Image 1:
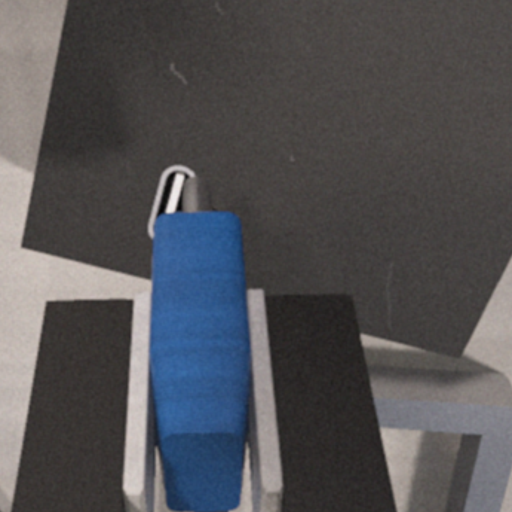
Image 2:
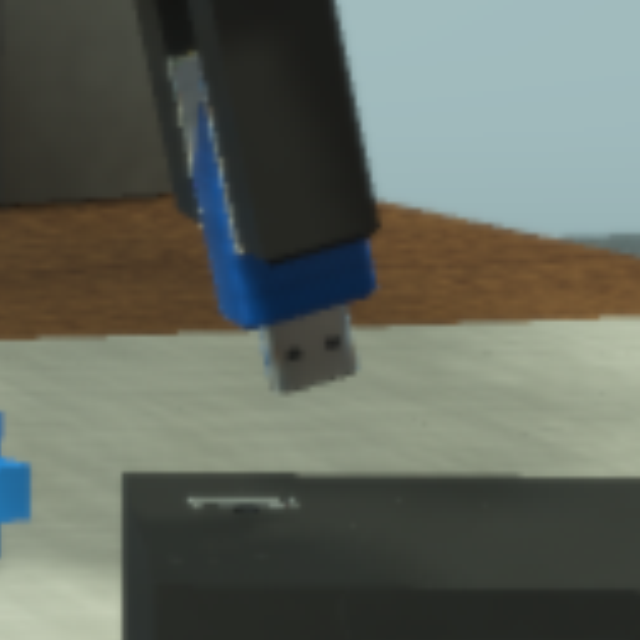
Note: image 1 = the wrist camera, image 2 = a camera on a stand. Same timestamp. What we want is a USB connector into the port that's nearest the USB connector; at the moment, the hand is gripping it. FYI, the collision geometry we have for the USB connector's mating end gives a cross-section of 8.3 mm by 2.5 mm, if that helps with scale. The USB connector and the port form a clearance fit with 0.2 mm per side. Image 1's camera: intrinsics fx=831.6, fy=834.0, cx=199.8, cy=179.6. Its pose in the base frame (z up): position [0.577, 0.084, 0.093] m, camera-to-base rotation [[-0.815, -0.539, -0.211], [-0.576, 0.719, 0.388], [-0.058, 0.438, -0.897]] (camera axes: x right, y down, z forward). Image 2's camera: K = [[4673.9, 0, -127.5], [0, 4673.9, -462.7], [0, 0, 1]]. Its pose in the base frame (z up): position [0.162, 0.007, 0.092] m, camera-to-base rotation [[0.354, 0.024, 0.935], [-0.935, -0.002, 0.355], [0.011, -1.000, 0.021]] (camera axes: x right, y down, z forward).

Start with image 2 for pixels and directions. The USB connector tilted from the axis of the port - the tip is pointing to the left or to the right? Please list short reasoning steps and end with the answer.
Tip at (315, 381)
10 mm back along its center line: (293, 272)
If it were straight, that would be at (316, 267)
The difference has a component of 23.3 px to the left
At about 11.48 px/mm, that's 23.3 / 11.48 = 2.0 mm
Its tail end leans asin(2.0 / 10) = 12° that way, so its tip points to the right
So: Right

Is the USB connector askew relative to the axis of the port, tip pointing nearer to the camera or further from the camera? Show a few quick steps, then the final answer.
If it were straight, the USB connector would be seen about 81° from end-on
It's seen about 73° from end-on
Its tail end leans 81 - 73 = 8° nearer to the camera, so its tip points further from the camera
So: Further

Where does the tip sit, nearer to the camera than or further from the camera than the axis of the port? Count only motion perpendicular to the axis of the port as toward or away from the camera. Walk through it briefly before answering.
Image 2: tip at (315, 381), port at (242, 502)
Image 1: tip at (197, 209), port at (172, 205)
Let g be the gap along the axis, d the offset away from image 2's camera, and s the offset to the right in image 2
s ≈ 6.3 mm
In image 2 it looks 10.6 mm out along the axis: 0.98 g + 0.18 d = 10.6
In image 1 it looks 2.3 mm across the axis (right is positive): -0.99 d + 0.16 s = 2.3
Solving: g = 11.1 mm, d = -1.3 mm
So: Nearer

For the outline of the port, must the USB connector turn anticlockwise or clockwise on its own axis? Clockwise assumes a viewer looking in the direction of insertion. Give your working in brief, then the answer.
Across its tip, its midline runs from (272, 394) to (358, 369)
Matched to the port, that would run from (269, 391) to (361, 372)
So it's rolled about 15° anticlockwise
So: Clockwise

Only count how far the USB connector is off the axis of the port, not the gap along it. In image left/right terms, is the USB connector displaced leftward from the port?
No

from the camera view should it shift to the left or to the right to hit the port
to the left
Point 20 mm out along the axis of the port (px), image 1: (151, 317)
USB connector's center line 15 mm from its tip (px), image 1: (199, 340)
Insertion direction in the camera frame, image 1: [0.06, -0.44, 0.90]
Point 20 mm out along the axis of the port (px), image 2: (244, 274)
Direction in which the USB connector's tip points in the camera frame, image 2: [0.20, 0.97, 0.11]
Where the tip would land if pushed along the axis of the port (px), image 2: (314, 507)
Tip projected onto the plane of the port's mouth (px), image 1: (203, 159)
